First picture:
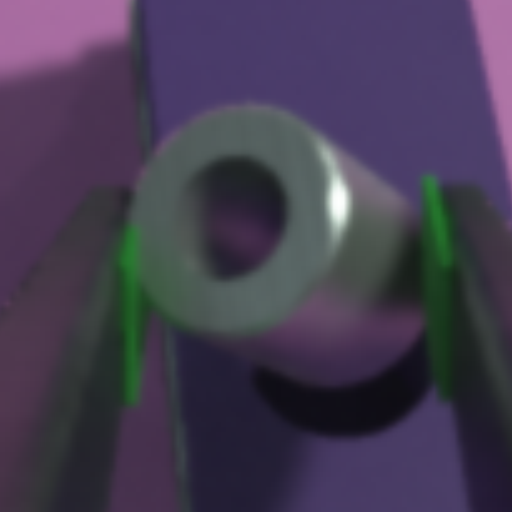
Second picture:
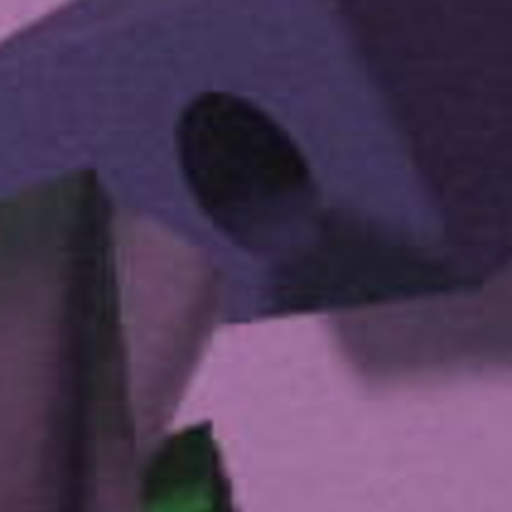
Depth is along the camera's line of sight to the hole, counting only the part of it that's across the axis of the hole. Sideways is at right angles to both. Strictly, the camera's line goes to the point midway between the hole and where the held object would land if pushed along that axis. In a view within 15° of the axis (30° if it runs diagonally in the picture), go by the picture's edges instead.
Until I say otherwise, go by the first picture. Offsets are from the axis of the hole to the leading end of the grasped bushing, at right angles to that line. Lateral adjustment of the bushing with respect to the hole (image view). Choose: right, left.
Right
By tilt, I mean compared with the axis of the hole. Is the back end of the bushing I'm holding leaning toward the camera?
Yes.
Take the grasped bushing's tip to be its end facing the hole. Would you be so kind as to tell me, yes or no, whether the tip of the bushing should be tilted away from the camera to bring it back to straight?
No
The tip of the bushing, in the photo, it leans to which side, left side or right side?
right
